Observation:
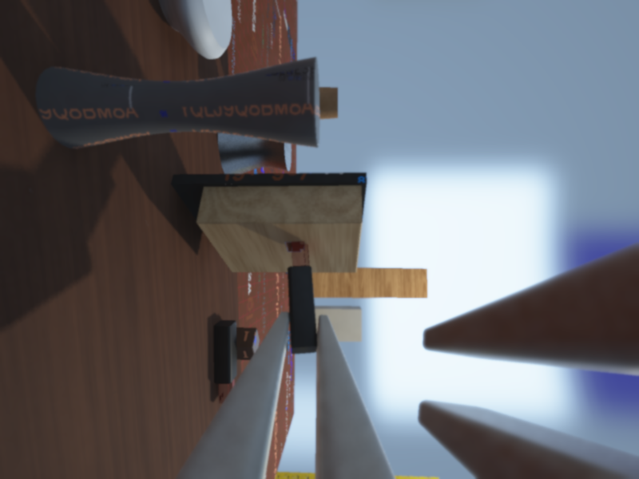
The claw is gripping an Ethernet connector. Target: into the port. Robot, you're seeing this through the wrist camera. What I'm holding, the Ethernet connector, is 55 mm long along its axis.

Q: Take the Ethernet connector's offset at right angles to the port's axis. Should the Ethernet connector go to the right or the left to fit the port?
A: It should go to the left.
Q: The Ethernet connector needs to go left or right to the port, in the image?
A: Left
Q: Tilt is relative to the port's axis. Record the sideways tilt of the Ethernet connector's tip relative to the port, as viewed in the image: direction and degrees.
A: Left, 6.1°
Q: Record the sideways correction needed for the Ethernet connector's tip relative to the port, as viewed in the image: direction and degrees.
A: Right, 6.1°
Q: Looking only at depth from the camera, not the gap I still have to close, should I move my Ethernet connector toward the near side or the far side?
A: Toward the far side.
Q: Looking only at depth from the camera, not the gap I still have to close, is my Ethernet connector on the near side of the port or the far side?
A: It's on the near side.
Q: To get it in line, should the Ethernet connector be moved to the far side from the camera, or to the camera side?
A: To the far side from the camera, 3 mm.
